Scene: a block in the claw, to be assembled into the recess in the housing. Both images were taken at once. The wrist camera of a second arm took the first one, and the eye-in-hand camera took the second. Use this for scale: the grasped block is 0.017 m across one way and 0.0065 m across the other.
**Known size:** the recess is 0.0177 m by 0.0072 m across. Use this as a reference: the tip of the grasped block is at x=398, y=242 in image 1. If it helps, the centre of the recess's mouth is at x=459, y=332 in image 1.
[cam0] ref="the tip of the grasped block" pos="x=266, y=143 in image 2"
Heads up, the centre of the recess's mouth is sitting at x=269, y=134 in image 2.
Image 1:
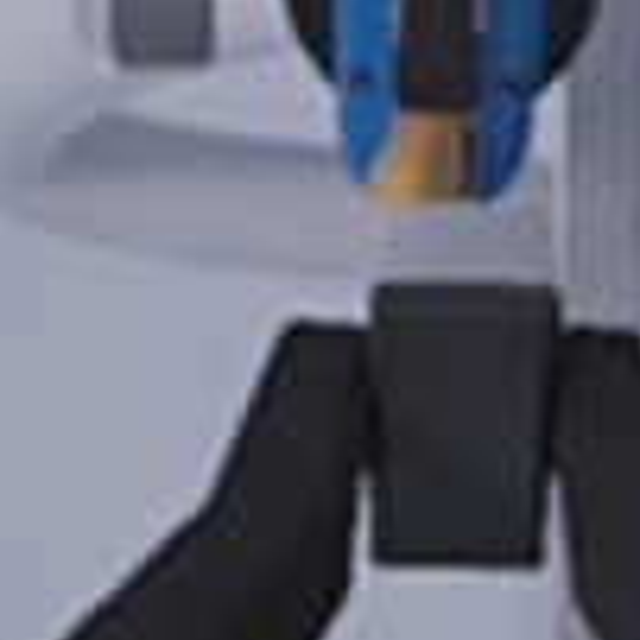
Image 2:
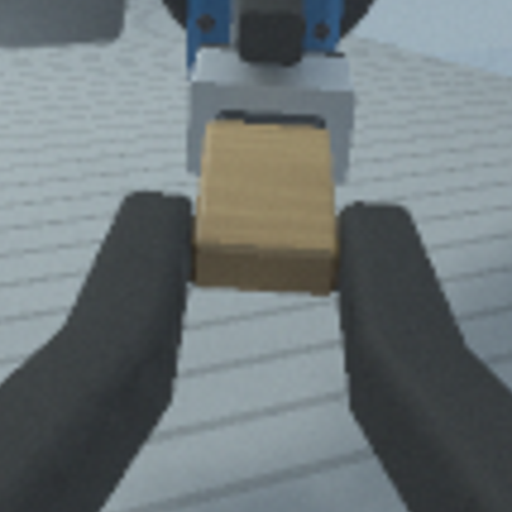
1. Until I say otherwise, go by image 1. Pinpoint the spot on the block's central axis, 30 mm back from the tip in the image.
x=437, y=166
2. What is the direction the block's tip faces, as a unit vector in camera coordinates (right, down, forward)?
[-0.14, 0.46, -0.88]
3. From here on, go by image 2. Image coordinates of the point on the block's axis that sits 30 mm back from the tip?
x=264, y=269
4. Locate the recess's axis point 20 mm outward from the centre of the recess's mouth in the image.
x=269, y=182
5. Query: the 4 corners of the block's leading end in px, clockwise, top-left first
x=211, y=123, x=324, y=131, x=320, y=163, x=209, y=155
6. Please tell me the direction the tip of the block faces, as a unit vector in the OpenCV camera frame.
[0.03, -0.60, 0.80]
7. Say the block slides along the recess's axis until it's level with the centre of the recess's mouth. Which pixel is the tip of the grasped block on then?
x=267, y=92
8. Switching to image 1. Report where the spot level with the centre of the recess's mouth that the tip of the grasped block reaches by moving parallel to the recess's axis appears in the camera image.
x=390, y=322
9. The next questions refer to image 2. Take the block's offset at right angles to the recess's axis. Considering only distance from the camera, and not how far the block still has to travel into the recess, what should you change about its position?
Move it farther from the camera
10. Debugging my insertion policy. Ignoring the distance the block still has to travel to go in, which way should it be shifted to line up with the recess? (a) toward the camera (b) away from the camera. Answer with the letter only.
b
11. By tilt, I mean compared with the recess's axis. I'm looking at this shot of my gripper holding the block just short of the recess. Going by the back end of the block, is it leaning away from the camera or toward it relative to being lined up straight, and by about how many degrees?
Away from the camera, 8°
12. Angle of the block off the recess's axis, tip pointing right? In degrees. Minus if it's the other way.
0
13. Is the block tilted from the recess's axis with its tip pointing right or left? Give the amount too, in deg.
0°
